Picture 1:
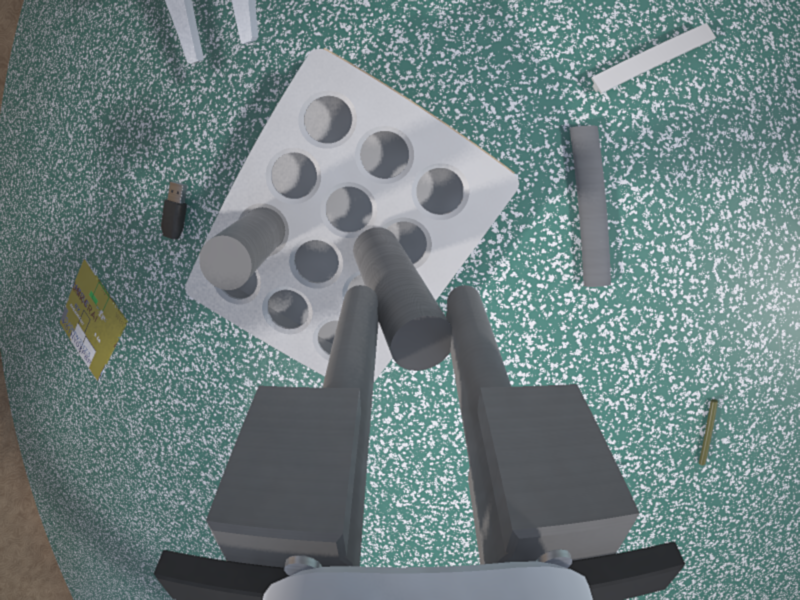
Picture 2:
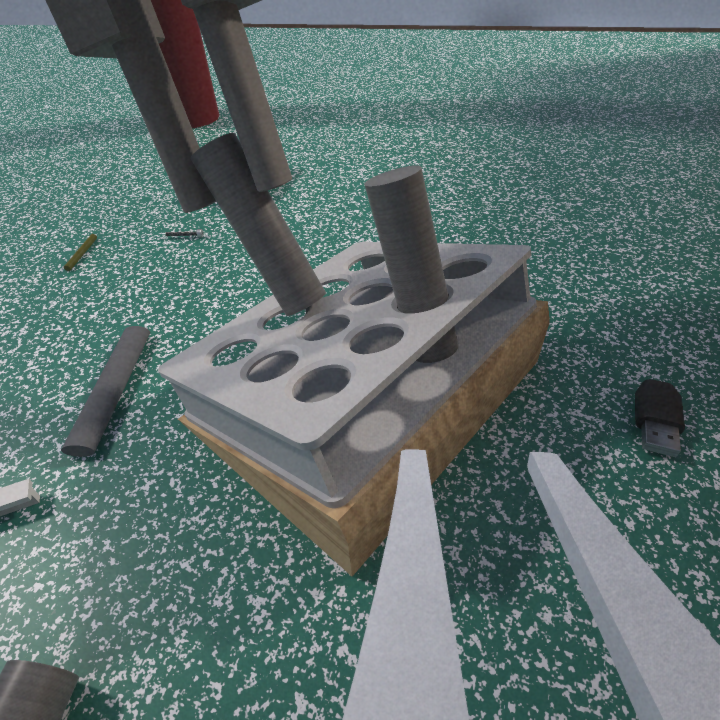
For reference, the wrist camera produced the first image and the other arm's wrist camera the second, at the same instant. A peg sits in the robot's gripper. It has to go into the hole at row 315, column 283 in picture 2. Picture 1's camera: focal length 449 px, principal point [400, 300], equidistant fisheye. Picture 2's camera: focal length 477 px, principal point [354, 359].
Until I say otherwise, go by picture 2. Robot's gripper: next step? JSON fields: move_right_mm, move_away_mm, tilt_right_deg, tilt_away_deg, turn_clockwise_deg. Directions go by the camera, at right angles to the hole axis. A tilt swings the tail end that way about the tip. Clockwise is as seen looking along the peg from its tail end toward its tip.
{"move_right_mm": -10.9, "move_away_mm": 4.2, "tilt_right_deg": 9, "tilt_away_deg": -13, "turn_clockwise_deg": 0}
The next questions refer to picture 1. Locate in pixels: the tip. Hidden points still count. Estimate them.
[376, 249]
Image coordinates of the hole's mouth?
[403, 245]
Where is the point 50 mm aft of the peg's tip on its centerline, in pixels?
[406, 309]
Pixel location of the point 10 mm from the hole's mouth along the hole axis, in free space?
[403, 251]
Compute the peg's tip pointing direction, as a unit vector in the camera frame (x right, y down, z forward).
[-0.24, -0.49, 0.84]
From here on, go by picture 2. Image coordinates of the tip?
[306, 304]
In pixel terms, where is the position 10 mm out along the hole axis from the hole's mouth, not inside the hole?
[274, 295]
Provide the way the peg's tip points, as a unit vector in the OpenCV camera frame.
[0.48, 0.83, 0.30]
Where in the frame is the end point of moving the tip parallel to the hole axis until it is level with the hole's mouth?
[308, 309]
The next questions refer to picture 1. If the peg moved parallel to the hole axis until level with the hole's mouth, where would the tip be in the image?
[376, 247]
